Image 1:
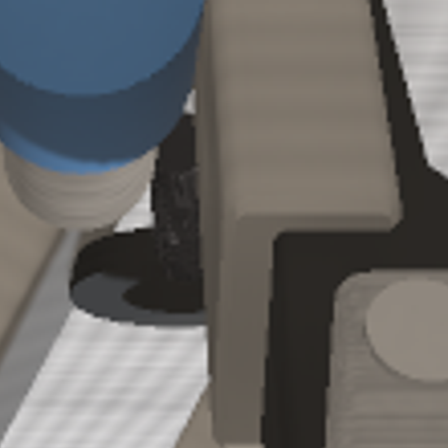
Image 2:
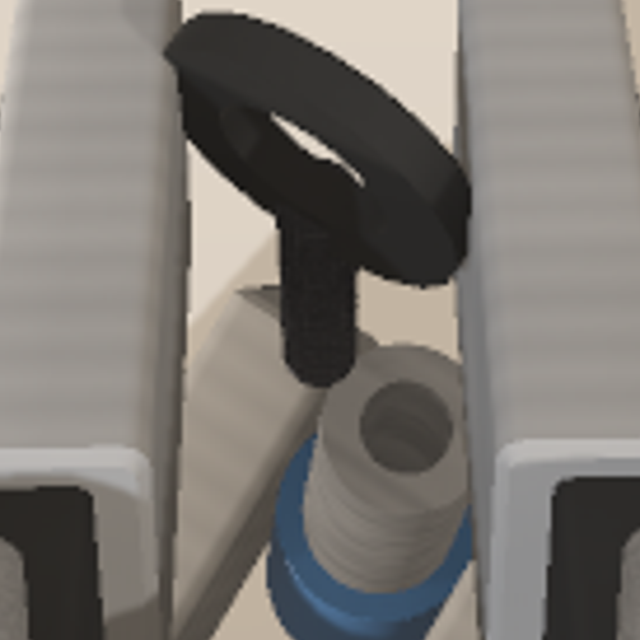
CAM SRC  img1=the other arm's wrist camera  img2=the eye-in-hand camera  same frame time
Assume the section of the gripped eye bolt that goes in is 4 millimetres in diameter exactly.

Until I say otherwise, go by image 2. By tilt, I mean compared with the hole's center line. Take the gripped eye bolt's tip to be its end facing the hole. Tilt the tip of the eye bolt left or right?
Left
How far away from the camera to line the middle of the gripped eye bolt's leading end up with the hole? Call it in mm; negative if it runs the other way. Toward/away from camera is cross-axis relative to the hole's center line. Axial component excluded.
-2.6
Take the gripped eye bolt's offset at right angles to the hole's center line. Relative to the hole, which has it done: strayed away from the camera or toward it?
away
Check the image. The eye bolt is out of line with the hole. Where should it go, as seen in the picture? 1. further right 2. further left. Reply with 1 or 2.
1
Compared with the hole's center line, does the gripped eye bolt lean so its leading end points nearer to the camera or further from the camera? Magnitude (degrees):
further, 1.2°
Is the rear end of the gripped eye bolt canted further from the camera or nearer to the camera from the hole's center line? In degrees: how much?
nearer, 1.2°
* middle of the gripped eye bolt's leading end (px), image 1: (179, 141)
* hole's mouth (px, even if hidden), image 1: (79, 152)
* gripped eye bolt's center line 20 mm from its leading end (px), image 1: (184, 246)
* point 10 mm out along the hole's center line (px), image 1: (78, 200)
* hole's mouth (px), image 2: (406, 427)
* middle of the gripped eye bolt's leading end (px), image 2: (319, 352)
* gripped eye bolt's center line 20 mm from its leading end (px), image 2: (318, 209)
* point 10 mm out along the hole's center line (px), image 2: (425, 364)
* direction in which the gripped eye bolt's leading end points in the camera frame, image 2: [-0.02, 0.56, 0.83]
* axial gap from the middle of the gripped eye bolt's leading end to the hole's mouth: 0.3 mm
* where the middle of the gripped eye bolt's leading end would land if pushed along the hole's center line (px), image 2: (319, 354)
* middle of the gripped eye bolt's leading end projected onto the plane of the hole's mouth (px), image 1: (180, 140)
